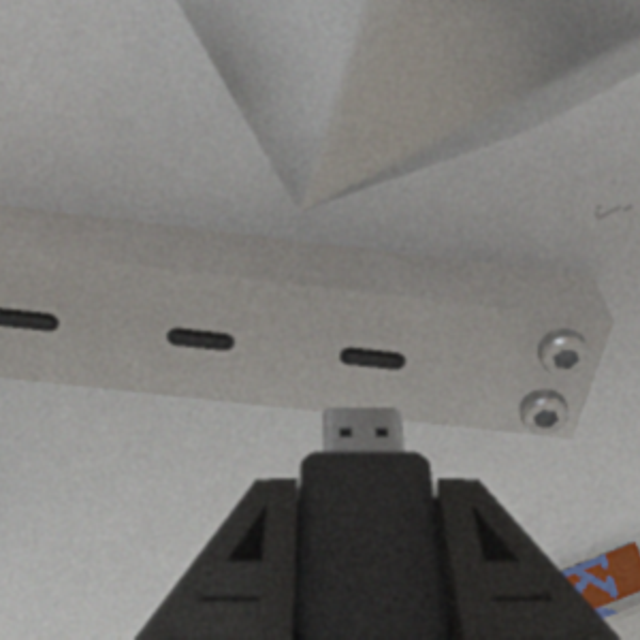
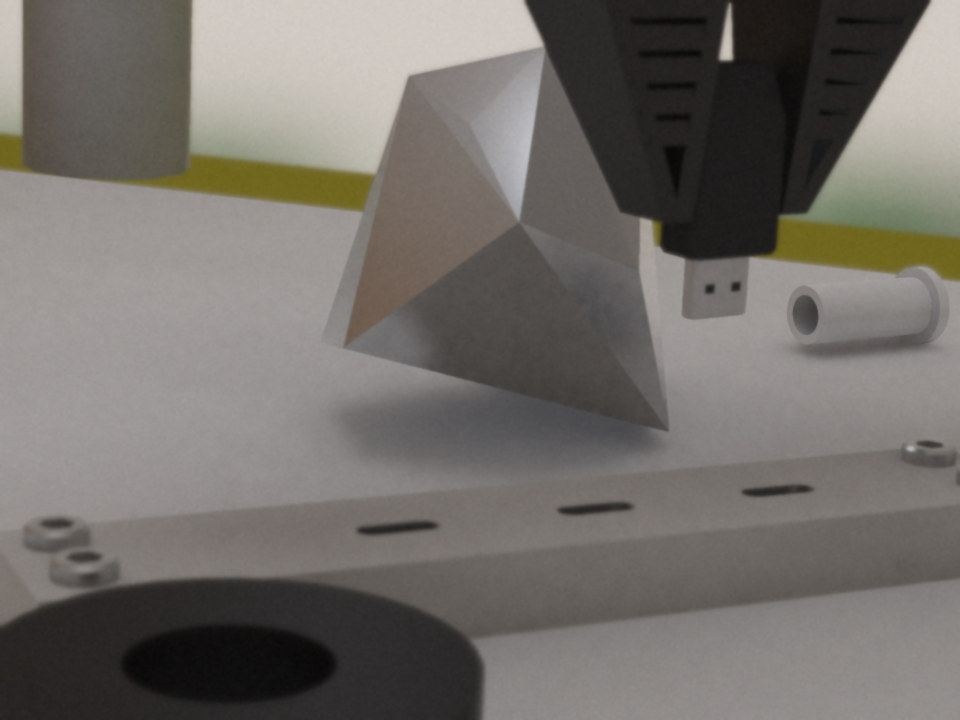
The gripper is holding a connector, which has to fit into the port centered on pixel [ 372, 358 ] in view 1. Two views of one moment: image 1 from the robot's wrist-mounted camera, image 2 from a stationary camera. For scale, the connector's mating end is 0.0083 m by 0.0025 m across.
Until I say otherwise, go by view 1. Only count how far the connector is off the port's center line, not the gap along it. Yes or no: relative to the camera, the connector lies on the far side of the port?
No
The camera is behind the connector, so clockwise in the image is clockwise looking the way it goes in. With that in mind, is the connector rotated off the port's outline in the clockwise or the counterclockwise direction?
It's rotated off in the counterclockwise direction.
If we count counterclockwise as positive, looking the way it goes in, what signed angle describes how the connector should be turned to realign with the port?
-8°
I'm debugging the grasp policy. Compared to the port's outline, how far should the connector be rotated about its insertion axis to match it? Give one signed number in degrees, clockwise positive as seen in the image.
8°
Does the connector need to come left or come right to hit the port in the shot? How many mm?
Right, 2 mm
